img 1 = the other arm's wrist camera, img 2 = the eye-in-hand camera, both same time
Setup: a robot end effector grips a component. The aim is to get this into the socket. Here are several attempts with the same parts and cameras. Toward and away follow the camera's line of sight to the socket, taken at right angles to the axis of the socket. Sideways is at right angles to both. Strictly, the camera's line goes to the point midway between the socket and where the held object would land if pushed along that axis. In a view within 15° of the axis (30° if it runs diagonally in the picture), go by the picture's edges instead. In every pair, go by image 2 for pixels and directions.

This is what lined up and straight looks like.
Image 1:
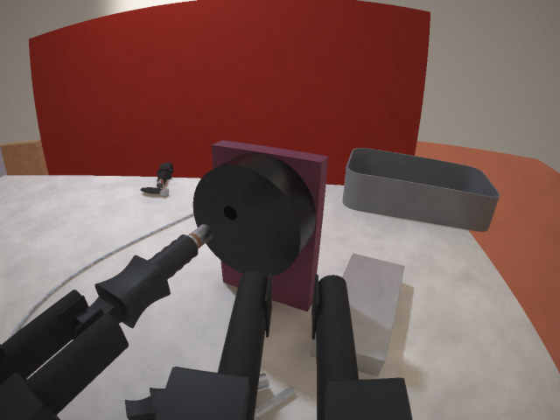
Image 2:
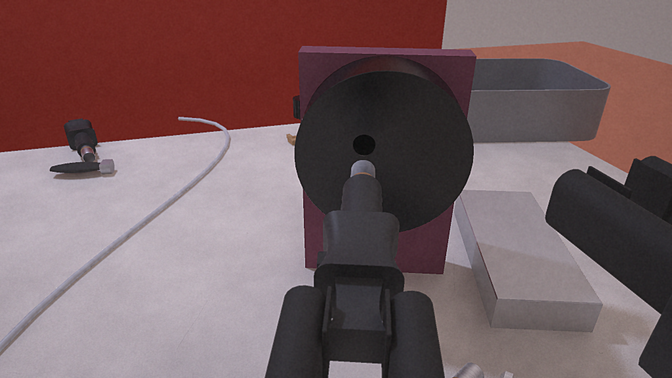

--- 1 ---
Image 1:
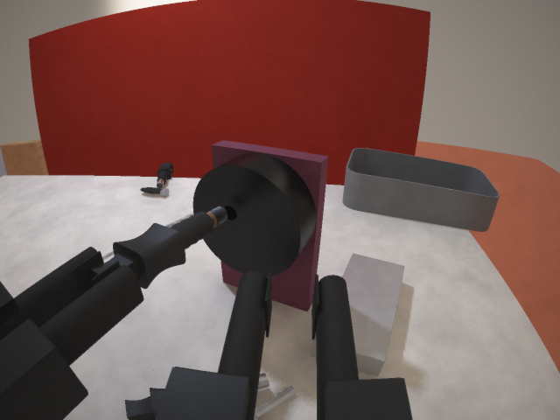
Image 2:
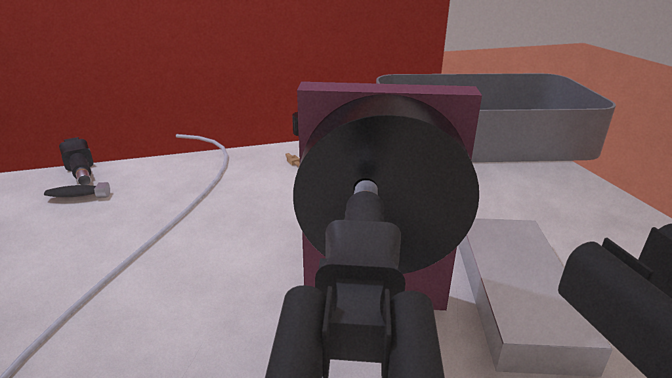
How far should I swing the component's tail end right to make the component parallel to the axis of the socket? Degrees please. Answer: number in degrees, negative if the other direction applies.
1

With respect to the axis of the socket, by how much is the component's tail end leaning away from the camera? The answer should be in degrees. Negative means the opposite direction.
-6

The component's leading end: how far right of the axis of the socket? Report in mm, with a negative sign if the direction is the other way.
0.5
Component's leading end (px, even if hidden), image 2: (366, 190)

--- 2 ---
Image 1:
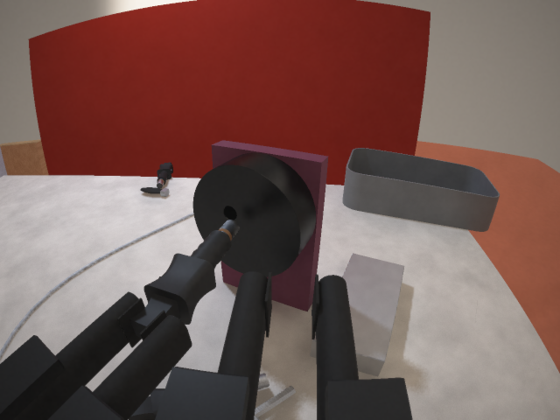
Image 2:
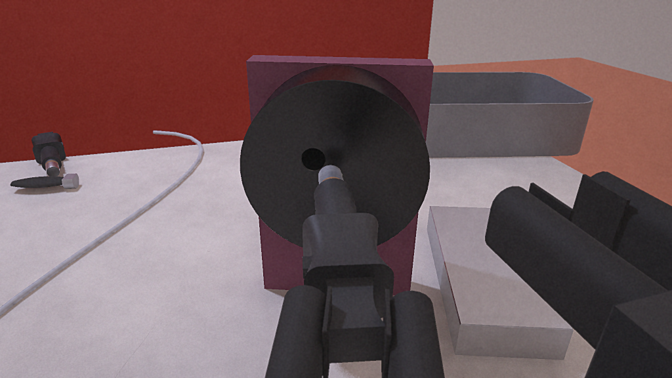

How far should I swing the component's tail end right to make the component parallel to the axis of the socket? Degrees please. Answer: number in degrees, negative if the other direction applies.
-8

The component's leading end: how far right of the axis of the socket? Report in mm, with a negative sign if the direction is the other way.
9.5
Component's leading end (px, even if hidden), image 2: (330, 175)

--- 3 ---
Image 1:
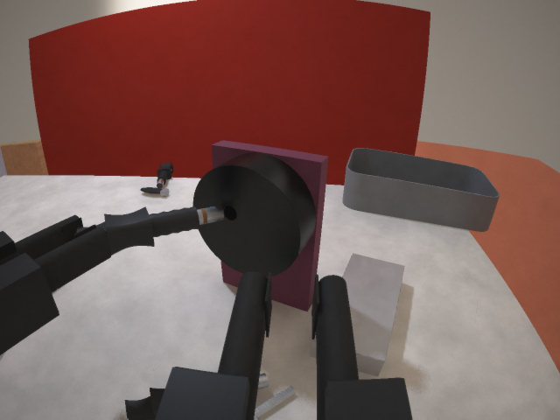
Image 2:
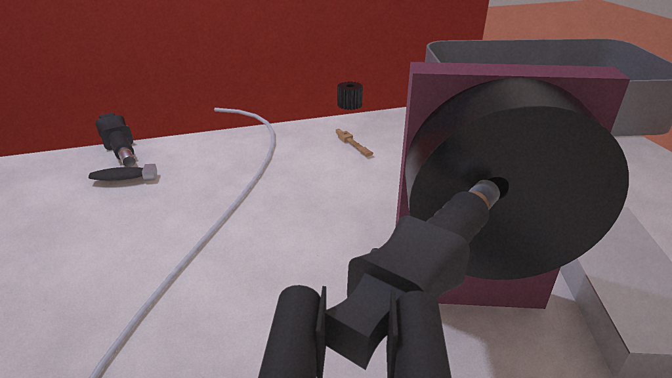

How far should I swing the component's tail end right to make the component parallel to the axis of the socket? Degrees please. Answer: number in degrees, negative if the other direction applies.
27

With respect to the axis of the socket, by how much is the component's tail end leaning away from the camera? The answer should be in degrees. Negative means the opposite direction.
-20

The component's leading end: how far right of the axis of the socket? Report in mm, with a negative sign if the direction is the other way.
-3.7
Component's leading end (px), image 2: (487, 191)

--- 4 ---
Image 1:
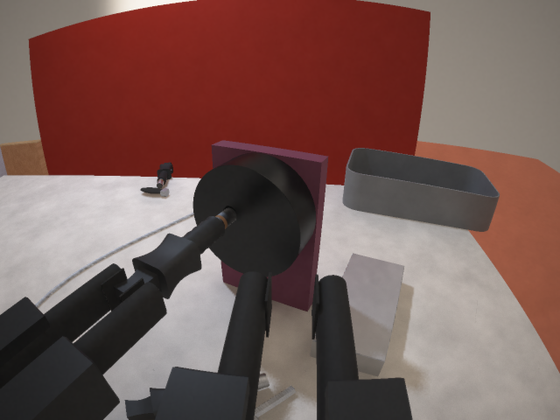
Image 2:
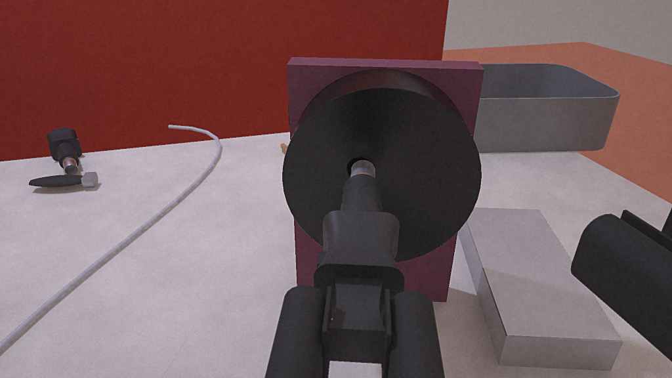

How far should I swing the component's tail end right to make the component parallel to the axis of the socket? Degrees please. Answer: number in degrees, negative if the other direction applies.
0

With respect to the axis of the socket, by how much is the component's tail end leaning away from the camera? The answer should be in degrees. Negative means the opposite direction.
0

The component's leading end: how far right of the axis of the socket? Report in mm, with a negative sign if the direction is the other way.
1.7
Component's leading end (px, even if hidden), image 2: (363, 170)

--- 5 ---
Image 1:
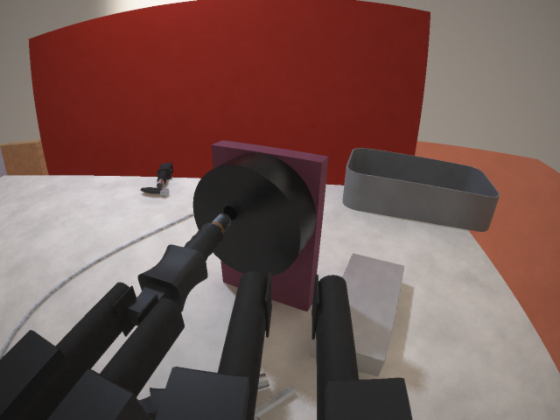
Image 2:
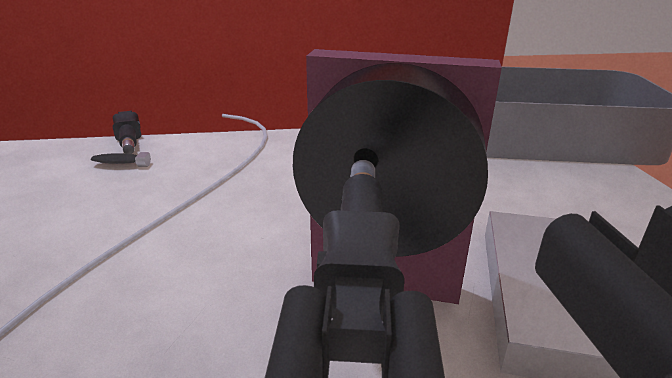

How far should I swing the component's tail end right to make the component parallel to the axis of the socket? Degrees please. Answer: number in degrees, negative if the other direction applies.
-9

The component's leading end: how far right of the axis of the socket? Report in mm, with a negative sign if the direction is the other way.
0.7
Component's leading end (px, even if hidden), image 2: (363, 170)
